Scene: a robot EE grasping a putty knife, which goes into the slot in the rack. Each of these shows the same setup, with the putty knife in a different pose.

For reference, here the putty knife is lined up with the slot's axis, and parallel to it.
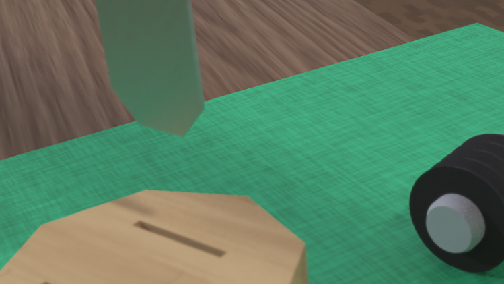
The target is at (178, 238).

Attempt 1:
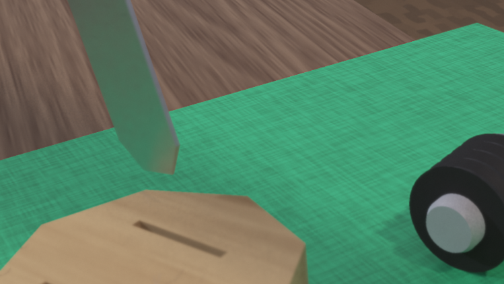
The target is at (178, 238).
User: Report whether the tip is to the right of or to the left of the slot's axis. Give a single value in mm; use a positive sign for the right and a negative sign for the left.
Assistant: -2
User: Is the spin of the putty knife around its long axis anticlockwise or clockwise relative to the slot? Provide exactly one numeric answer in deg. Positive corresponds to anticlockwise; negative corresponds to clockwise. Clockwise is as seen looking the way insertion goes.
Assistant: -11
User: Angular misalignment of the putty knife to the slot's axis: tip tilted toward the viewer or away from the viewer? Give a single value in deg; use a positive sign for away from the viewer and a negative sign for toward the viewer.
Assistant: -11
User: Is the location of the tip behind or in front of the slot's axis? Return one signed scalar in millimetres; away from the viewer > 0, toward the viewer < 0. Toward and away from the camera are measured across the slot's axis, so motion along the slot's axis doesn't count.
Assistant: +17
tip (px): (158, 171)
